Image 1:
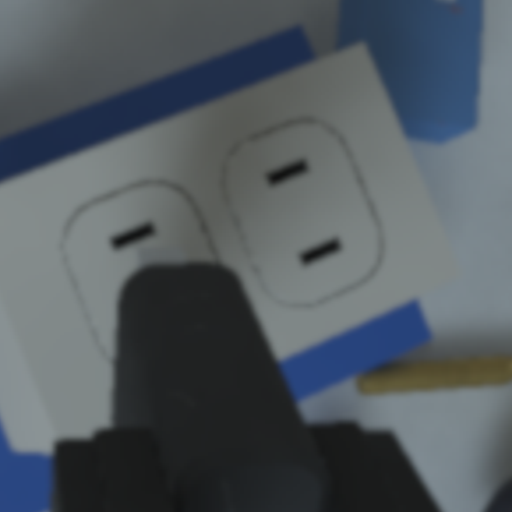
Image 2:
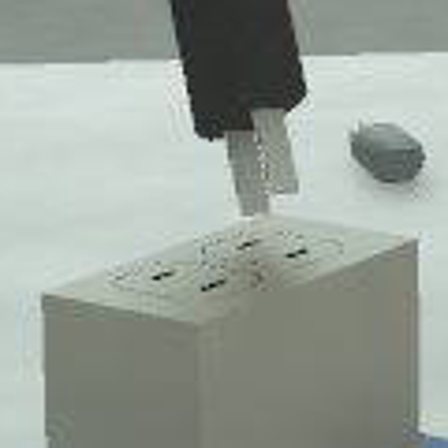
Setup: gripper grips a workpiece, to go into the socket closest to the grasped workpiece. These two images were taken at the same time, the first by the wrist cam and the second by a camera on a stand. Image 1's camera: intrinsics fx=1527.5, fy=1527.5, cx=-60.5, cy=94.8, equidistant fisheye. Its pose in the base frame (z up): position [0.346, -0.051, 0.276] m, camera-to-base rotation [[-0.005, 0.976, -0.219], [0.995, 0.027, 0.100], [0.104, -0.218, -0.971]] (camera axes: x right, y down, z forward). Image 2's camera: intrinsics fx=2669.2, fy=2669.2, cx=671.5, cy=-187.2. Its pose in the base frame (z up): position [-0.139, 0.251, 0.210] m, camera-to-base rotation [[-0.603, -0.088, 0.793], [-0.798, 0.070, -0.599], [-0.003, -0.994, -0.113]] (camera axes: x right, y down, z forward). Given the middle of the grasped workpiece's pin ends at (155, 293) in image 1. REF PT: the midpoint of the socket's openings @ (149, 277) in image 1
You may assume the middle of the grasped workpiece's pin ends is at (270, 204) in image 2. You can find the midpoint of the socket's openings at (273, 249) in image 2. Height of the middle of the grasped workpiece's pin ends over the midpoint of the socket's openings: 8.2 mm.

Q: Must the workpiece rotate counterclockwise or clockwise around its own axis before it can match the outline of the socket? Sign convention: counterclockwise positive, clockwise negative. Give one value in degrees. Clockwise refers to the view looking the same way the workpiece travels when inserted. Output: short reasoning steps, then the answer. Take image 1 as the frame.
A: Across its tip, its midline runs from (132, 294) to (177, 293)
Matched to the socket, that would run from (133, 301) to (177, 286)
So it's rolled about 20° clockwise
Final answer: 20
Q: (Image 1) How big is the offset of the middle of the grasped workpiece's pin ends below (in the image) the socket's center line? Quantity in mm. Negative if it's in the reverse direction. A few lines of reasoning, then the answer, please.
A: Tip at (155, 293), socket at (149, 277)
Gap along the axis ≈ 8.2 mm
Pushed straight in, it lands at (141, 299)
Its miss has a component of 22.1 px down in the image
Scale that way ≈ 6.97 px/mm
Offset = 22.1 / 6.97 = 3.2 mm
Final answer: 3.2
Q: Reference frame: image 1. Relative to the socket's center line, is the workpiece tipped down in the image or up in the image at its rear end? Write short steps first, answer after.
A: Tip at (155, 293)
50 mm back along its center line: (219, 490)
If it were straight, that would be at (268, 249)
The difference has a component of 237.7 px down in the image
At about 9.32 px/mm, that's 237.7 / 9.32 = 25.5 mm
Its rear end leans asin(25.5 / 50) = 31° that way, so its tip points up in the image
Final answer: Down
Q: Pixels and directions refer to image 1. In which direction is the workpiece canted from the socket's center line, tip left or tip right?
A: Right
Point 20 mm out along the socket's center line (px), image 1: (186, 261)
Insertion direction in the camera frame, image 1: [-0.10, 0.22, 0.97]
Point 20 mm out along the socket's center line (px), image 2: (271, 150)
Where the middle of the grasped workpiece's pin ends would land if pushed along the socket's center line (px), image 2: (271, 244)
